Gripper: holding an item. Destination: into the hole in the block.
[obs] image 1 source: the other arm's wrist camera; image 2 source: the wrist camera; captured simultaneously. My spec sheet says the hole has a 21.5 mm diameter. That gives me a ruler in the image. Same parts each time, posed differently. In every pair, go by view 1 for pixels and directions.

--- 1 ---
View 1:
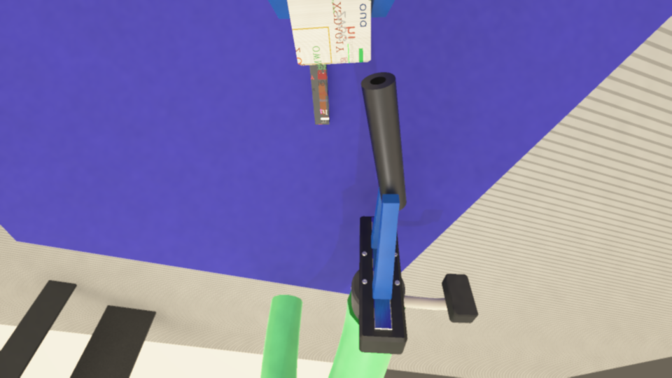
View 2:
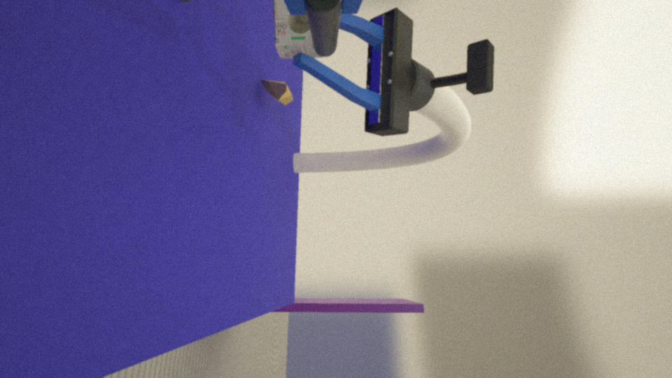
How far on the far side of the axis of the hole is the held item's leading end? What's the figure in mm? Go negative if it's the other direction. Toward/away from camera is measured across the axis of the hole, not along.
-22
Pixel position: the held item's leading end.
(378, 80)
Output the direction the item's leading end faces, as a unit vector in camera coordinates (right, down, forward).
[-0.22, -0.69, -0.69]

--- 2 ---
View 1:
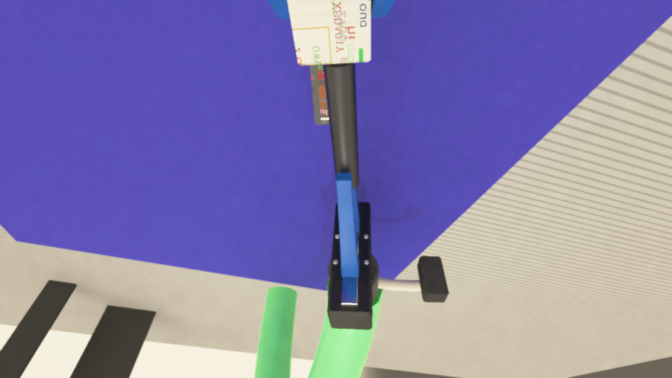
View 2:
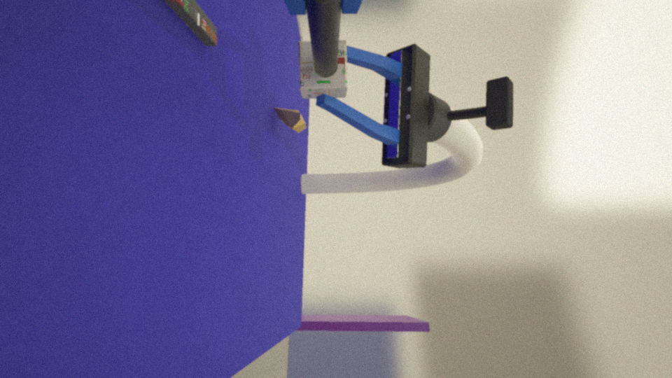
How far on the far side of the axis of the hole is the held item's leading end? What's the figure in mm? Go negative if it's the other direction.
0
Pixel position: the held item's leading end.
(338, 60)
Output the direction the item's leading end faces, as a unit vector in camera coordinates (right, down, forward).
[-0.09, -0.70, -0.71]
